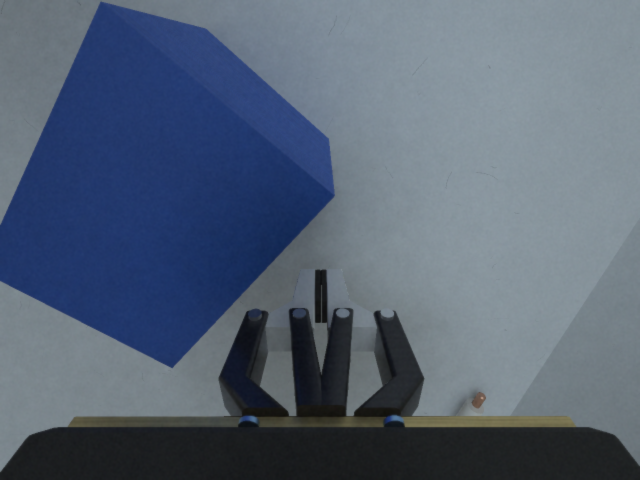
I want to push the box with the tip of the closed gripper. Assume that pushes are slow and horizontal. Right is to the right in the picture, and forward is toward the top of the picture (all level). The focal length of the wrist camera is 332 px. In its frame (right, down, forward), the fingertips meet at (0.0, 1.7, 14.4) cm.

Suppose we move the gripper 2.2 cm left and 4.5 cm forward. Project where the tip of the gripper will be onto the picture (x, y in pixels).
(261, 178)

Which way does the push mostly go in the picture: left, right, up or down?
up

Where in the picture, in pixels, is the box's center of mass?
(189, 191)

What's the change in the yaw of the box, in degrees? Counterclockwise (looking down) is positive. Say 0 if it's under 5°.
13
